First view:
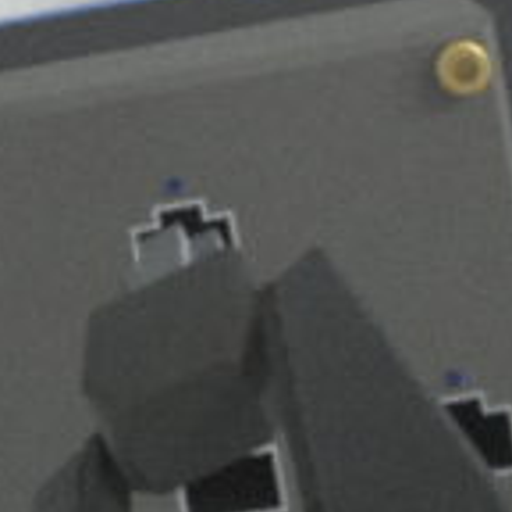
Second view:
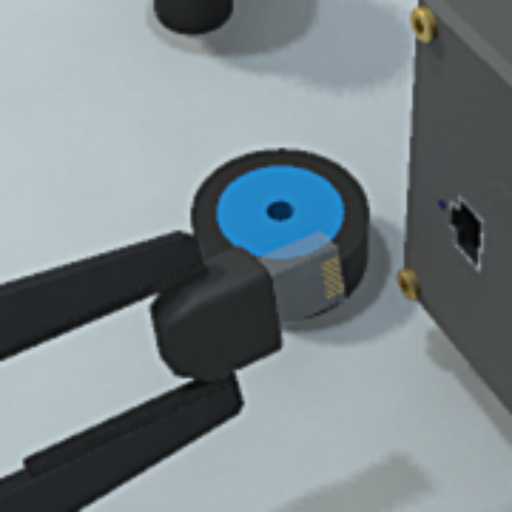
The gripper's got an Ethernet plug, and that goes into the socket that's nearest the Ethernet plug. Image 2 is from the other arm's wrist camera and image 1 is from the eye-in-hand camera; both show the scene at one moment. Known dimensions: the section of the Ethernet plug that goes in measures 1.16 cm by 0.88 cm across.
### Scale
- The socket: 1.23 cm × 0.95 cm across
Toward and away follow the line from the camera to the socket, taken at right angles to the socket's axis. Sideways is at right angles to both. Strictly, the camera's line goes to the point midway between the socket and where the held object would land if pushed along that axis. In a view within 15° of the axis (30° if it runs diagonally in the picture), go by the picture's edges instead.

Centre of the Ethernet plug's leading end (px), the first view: (181, 277)
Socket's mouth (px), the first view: (187, 252)
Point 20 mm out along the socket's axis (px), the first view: (193, 313)
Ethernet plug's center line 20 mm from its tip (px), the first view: (187, 353)
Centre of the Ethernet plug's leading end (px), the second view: (333, 265)
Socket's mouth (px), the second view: (469, 233)
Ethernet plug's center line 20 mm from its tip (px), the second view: (238, 307)
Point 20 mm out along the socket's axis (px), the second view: (379, 273)
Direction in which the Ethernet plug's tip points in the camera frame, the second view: [0.86, -0.29, 0.41]
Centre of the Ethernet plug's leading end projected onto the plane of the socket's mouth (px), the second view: (449, 213)
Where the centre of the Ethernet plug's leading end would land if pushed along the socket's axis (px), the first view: (174, 203)
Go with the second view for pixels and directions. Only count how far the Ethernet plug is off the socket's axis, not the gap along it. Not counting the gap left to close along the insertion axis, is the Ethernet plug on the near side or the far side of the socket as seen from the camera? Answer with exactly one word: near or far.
far
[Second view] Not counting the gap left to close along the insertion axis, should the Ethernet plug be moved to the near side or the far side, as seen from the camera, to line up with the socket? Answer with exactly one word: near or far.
near
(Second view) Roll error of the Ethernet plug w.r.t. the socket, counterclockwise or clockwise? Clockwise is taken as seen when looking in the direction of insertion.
Counterclockwise
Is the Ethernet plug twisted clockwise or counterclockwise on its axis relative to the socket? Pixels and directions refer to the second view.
Counterclockwise
